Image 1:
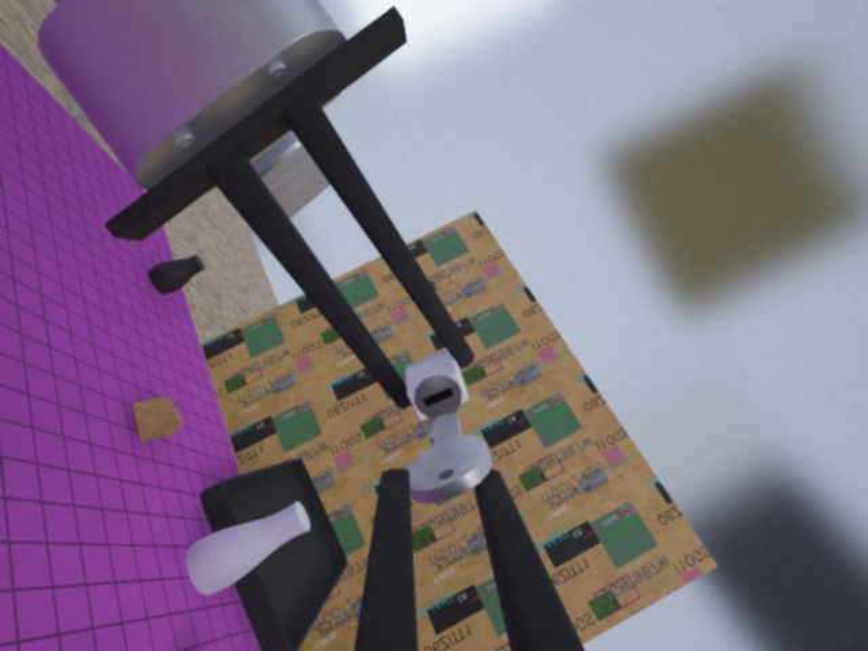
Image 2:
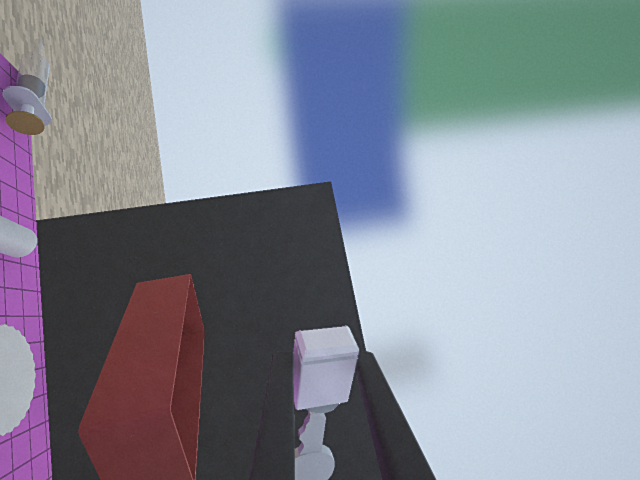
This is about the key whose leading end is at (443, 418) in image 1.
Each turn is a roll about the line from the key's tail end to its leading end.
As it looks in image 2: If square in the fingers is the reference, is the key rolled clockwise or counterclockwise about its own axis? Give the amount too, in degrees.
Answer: 25° clockwise
